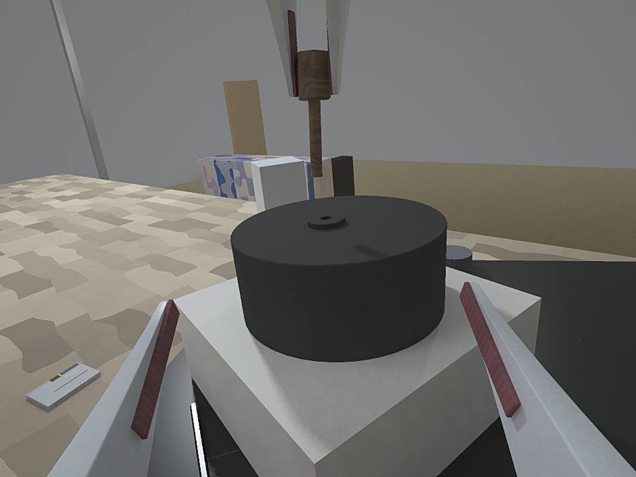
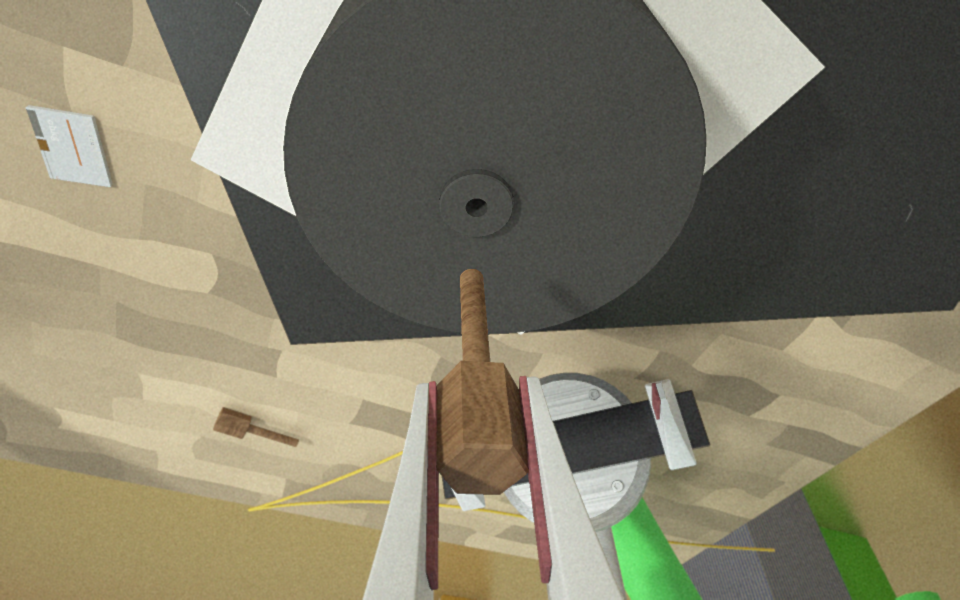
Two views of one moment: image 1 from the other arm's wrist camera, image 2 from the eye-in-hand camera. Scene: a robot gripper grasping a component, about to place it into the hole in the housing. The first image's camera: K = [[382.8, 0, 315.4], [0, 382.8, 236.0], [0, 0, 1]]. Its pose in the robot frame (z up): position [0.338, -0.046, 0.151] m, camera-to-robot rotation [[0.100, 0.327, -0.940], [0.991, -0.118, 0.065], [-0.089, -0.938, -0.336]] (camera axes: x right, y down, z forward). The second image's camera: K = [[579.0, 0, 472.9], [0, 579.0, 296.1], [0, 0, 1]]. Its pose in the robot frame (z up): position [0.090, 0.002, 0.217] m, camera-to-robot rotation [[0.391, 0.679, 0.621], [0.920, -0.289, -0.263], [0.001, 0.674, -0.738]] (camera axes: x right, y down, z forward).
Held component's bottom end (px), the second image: (471, 278)
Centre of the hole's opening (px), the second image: (476, 207)
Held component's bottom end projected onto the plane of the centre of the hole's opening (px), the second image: (471, 223)
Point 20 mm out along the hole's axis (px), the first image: (322, 176)
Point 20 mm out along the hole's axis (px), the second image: (477, 259)

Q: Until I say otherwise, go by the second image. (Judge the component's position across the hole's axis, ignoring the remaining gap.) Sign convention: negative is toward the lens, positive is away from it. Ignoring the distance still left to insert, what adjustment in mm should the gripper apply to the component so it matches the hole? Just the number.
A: -4.7

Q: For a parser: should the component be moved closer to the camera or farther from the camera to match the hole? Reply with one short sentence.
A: It should be moved closer to the camera.

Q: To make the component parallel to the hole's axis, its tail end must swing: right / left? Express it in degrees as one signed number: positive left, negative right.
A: 2
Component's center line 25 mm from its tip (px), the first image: (314, 118)

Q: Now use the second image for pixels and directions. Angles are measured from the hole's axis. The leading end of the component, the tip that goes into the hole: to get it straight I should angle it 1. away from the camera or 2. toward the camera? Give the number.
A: 2

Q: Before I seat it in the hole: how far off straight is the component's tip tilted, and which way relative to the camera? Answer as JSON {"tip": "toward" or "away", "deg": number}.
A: {"tip": "away", "deg": 4}
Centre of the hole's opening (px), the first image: (326, 218)
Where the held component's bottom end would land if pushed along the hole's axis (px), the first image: (320, 221)
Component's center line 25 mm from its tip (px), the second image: (476, 356)
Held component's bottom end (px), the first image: (316, 176)
